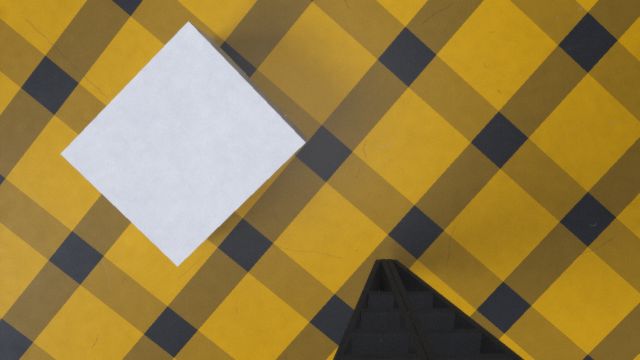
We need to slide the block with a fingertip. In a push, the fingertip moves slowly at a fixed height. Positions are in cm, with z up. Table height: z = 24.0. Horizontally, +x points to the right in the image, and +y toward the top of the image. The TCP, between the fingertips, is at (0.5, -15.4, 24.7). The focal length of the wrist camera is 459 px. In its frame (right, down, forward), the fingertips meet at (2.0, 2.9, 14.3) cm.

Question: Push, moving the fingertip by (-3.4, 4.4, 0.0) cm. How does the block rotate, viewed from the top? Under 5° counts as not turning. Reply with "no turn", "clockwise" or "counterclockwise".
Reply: counterclockwise

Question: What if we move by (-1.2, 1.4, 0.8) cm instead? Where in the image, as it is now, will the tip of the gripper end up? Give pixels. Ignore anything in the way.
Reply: (350, 235)

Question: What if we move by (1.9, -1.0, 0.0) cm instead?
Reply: (446, 303)
